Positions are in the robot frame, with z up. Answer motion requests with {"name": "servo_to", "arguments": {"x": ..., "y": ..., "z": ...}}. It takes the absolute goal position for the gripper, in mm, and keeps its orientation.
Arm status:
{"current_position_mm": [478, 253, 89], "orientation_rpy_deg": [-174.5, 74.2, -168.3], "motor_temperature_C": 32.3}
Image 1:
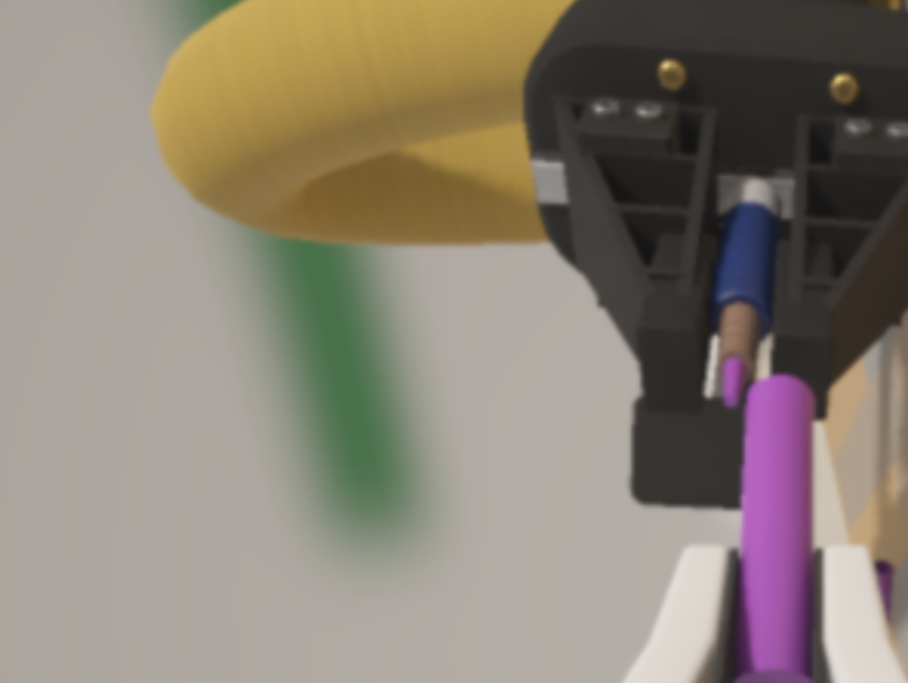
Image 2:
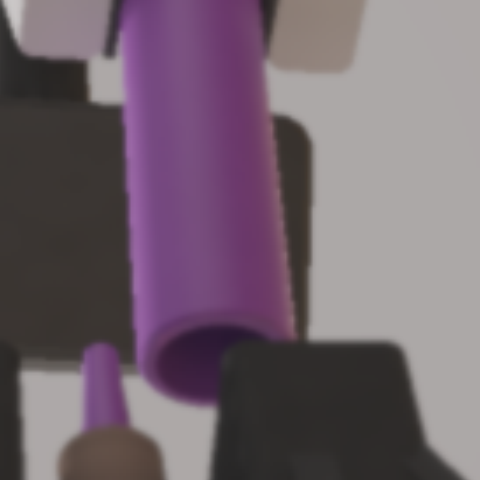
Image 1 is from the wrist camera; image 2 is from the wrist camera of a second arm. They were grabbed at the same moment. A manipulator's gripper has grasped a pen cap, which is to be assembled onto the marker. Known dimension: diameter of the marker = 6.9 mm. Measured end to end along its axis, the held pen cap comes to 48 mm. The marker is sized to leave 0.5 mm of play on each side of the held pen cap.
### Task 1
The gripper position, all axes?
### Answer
[478, 253, 89]

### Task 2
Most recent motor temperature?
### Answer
32.3 C
